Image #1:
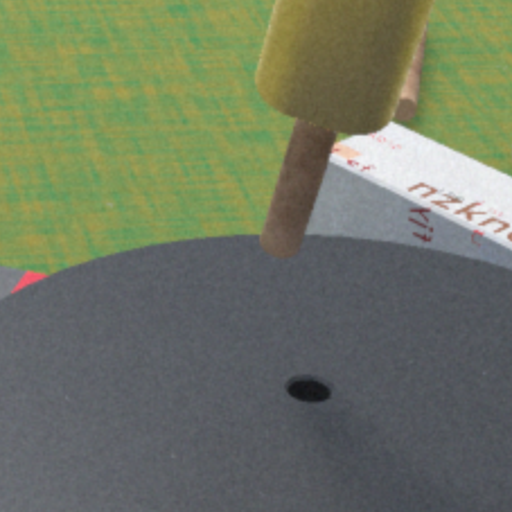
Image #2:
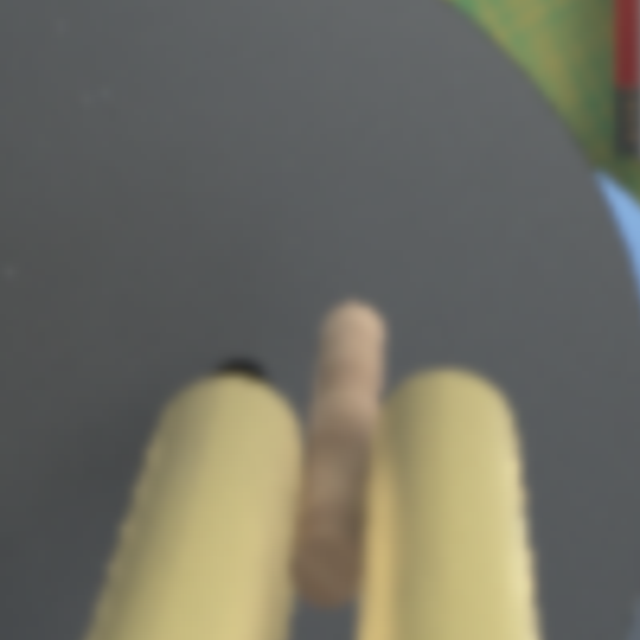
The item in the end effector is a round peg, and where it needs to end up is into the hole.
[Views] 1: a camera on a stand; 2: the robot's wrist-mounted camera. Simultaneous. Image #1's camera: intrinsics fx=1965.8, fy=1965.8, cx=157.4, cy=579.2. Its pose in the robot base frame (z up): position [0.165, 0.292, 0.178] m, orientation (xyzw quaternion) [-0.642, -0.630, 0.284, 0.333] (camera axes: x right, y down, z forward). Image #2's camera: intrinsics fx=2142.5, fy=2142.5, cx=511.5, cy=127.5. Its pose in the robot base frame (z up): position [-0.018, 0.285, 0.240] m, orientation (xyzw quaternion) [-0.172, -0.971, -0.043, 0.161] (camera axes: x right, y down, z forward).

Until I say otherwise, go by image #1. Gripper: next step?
Tilt the round peg's rear end 8.4° to the left and 18.6° away from the viewer, pivoting on its tip. Move the round peg 5.8 mm to the right and 8.0 mm toward the viewer. Then guide it straight in.
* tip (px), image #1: (280, 242)
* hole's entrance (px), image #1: (309, 388)
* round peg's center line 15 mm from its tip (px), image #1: (306, 158)
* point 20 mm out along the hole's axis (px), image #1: (326, 249)
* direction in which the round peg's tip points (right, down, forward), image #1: [-0.16, 0.53, 0.83]
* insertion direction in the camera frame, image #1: [-0.05, 0.78, 0.62]
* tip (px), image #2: (352, 333)
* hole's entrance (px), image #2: (238, 392)
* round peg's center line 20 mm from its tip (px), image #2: (344, 416)
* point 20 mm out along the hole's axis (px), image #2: (287, 426)
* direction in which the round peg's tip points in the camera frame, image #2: [-0.04, -0.23, 0.97]
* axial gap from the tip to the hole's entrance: 16.0 mm
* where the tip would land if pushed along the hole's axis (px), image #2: (309, 313)
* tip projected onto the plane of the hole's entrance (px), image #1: (268, 351)
